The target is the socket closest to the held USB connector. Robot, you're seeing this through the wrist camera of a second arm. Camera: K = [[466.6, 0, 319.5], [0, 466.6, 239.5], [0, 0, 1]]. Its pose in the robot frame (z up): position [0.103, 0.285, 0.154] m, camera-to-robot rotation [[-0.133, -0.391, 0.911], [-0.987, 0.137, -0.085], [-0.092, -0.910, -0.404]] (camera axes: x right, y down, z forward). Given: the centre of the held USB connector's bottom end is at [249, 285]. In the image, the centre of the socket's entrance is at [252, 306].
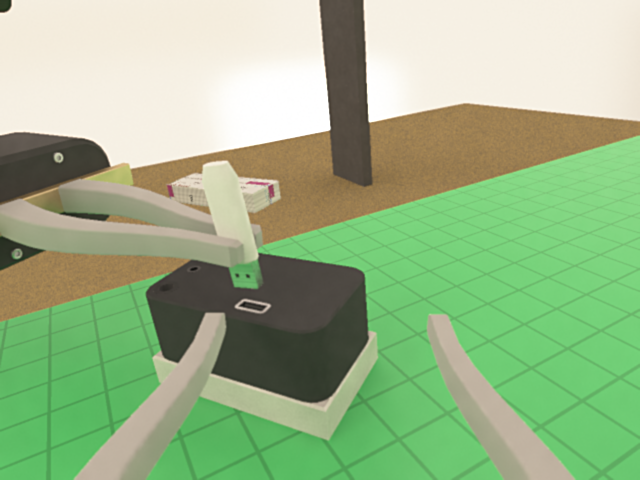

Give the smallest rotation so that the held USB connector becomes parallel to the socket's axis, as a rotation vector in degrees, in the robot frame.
[5, -2, 0]
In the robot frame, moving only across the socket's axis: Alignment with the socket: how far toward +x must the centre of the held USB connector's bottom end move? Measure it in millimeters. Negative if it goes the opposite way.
0
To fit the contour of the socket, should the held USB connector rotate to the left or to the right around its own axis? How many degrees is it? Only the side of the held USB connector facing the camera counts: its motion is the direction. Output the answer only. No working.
2° left
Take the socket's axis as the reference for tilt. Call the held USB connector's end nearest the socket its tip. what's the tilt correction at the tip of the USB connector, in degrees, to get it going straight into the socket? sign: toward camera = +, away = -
-2°
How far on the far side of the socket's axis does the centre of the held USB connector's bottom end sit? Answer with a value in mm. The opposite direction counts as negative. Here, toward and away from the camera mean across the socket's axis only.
0
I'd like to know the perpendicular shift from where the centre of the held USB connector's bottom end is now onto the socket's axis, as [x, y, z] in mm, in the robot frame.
[-0.1, 0.0, 0.0]
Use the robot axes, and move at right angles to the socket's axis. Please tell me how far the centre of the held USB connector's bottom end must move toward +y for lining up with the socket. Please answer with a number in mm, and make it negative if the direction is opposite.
0
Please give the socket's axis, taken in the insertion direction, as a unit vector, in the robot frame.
[0.00, 0.00, -1.00]
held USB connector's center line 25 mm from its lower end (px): [233, 229]
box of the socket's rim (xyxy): [237, 300, 268, 311]
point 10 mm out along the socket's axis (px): [249, 285]
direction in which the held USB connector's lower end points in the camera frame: [0.18, 0.91, 0.38]
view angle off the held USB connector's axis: 64°
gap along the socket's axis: 10 mm
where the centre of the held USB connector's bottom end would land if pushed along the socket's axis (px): [252, 306]
